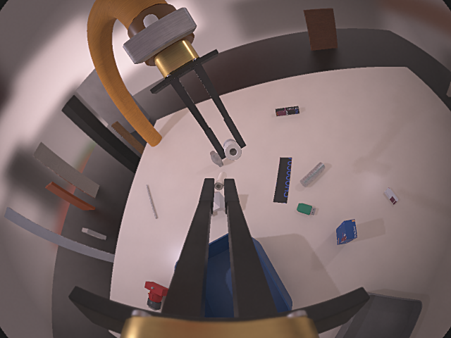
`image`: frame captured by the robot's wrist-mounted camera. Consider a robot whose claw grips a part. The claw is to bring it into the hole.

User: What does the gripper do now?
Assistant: Tilt the part's tail end 10.4 deg right, pivoting on its leading end. Shift the part 12.6 mm right and 17.0 mm toward the top of the picture. Then push it straight in.
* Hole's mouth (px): (233, 152)
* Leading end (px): (223, 175)
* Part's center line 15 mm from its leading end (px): (220, 181)
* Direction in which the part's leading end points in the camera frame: [0.13, -0.32, 0.94]
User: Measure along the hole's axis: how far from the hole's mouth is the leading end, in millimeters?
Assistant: Unclear when looking along the axis: about 24 to 44 mm. A look from the side would settle it.
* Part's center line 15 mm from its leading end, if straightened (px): (223, 180)
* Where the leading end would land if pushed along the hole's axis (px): (222, 166)
